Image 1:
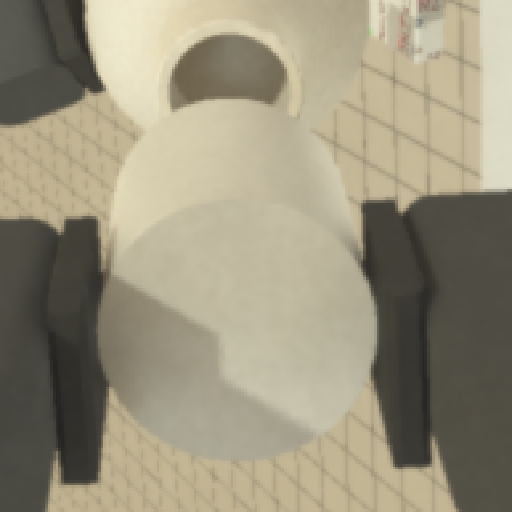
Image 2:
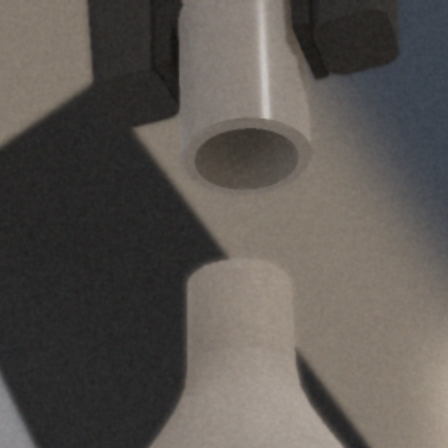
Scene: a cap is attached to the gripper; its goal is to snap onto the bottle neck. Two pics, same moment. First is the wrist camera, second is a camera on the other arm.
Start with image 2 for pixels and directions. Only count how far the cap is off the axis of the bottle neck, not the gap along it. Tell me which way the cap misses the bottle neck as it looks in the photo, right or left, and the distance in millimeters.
Right, 1.4 millimeters
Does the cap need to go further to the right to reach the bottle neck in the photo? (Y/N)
N
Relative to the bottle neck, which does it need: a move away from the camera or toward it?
toward
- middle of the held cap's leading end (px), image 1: (229, 209)
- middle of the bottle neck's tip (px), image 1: (229, 93)
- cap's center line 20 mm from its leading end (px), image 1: (235, 314)
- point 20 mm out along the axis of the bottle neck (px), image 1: (231, 163)
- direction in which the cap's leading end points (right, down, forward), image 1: [0.03, -0.22, 0.97]
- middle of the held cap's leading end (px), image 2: (246, 160)
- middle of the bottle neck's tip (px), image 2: (239, 283)
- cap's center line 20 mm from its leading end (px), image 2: (240, 39)
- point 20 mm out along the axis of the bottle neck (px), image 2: (235, 144)
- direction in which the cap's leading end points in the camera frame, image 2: [0.03, 0.92, -0.40]
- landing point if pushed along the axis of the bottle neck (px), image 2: (251, 295)
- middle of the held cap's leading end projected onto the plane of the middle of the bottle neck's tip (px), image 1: (227, 134)
